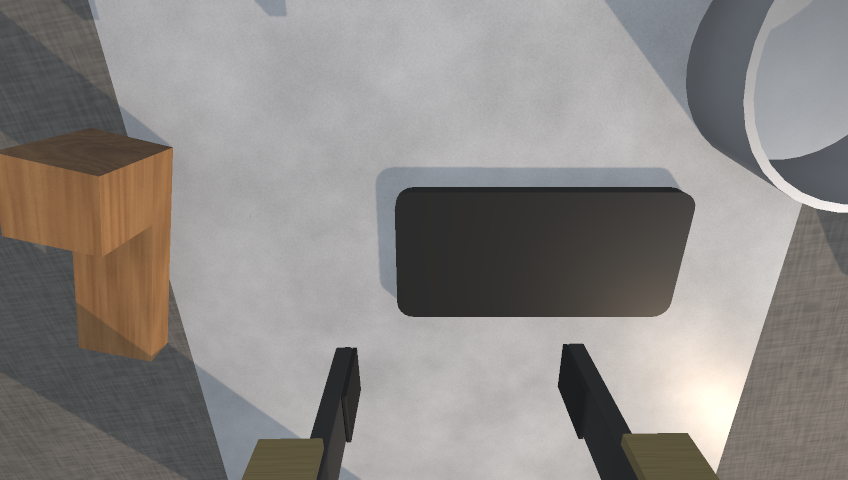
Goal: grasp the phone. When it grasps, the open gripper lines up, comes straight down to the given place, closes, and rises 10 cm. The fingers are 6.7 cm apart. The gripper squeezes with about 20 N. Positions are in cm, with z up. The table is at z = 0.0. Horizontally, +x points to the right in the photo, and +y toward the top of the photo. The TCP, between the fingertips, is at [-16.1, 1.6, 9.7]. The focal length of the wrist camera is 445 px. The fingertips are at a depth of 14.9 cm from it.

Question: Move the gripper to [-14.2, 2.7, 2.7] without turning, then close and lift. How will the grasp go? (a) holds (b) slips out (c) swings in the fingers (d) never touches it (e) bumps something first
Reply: d

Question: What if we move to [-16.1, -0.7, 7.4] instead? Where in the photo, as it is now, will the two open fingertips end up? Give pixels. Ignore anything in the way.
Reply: [369, 375] and [536, 372]

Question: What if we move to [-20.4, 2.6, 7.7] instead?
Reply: [246, 310] and [429, 307]

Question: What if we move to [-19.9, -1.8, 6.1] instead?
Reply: [287, 375] and [440, 373]
